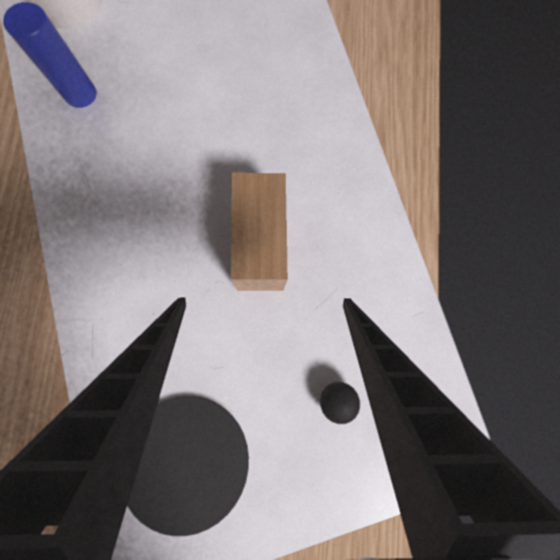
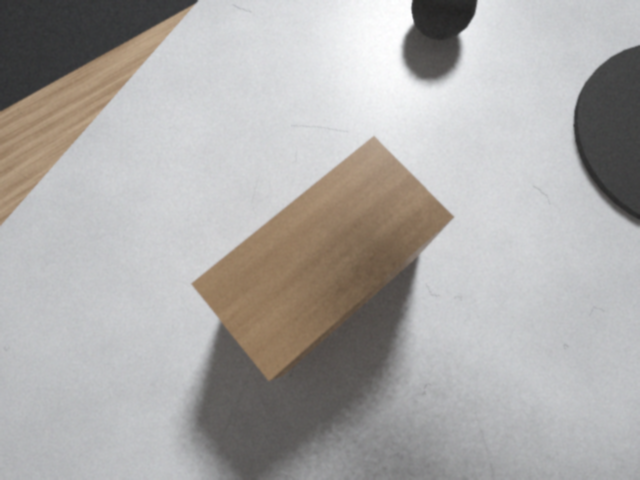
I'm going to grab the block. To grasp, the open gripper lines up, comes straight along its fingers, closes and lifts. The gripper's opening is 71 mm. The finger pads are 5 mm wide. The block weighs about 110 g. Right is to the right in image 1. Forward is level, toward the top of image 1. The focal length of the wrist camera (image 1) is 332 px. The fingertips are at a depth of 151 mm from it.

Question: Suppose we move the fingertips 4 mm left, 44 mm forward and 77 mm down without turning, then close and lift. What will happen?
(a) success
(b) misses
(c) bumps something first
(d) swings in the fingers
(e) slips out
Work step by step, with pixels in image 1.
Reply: Open fingertips: (209, 252) and (310, 253)
Their height above the table: 56 mm
Way in: clear.
The fingers overlap it by 1 mm from their tips.
They meet a corner or a slope.
That's too steep for friction to hold.
Answer: e
